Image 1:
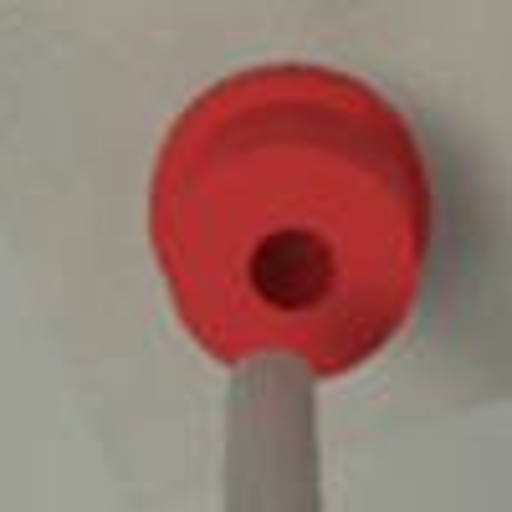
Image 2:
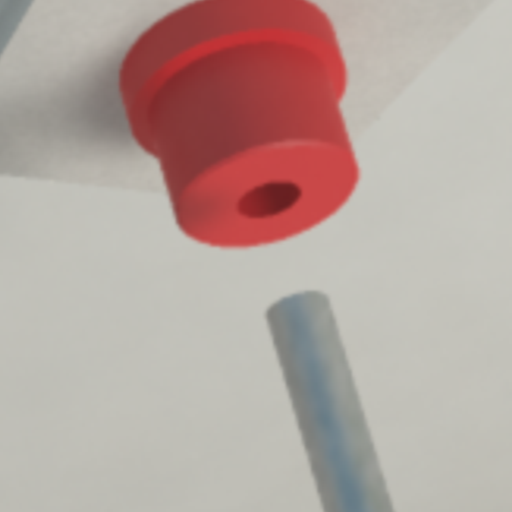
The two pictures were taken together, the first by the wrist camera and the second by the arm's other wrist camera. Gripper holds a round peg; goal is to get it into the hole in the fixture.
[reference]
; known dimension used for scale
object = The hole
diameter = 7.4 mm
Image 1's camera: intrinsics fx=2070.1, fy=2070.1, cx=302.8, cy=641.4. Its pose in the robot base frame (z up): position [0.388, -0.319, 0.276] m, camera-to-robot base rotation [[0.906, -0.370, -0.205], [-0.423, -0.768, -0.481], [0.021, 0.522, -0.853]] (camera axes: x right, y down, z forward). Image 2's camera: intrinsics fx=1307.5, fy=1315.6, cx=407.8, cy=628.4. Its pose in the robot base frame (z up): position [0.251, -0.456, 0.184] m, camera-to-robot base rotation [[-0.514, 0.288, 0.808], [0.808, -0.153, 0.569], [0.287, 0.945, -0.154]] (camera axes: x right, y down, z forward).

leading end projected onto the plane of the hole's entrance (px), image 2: (259,181)
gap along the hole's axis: 15 mm
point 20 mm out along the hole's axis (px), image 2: (318,365)
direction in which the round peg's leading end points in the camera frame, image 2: [-0.29, -0.94, 0.16]
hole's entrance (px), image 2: (269,200)
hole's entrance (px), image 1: (292,270)
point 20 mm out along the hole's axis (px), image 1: (296,368)
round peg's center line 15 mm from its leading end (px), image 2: (336,438)
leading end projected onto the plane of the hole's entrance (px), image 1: (269,316)
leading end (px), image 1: (271,390)
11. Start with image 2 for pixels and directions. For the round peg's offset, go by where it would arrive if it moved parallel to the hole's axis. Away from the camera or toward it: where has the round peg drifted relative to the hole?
Toward it
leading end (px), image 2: (297,307)
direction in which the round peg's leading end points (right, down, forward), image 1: [-0.02, -0.52, 0.85]
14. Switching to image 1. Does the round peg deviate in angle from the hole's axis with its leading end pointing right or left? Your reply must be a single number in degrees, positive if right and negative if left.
0
